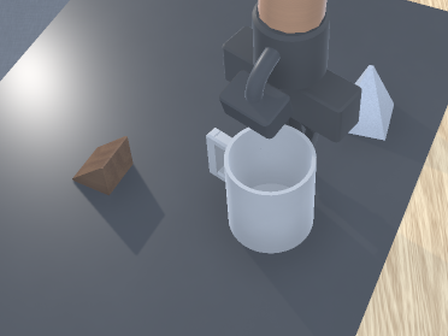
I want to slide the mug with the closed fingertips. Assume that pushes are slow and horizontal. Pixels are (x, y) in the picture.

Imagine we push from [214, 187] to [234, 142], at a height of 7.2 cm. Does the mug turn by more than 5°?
Yes.
